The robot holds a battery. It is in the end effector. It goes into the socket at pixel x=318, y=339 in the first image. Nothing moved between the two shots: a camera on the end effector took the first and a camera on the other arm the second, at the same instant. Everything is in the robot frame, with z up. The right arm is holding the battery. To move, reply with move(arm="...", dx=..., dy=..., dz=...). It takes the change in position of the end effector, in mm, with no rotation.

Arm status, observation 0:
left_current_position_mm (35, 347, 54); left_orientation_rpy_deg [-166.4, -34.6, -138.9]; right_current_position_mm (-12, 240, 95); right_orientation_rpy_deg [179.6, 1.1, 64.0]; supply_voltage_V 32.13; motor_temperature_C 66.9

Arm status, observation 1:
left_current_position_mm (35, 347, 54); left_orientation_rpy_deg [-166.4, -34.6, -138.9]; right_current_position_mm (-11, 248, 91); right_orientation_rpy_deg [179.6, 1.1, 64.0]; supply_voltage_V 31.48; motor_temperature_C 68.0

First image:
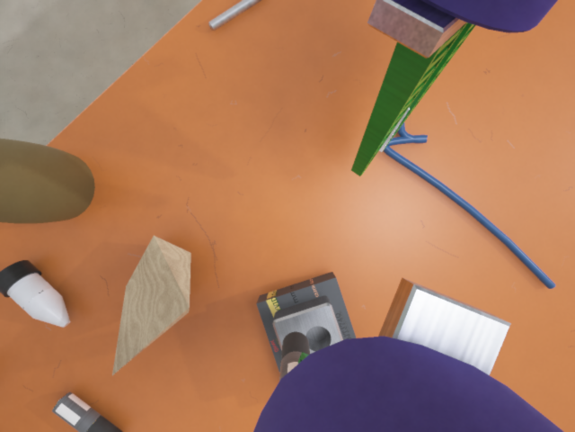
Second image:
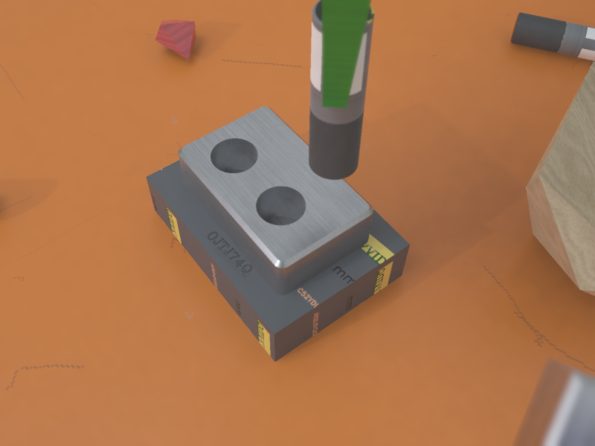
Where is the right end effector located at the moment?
(-11, 248, 91)
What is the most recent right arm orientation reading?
[179.6, 1.1, 64.0]
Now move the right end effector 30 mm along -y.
move(arm="right", dx=0, dy=-30, dz=0)
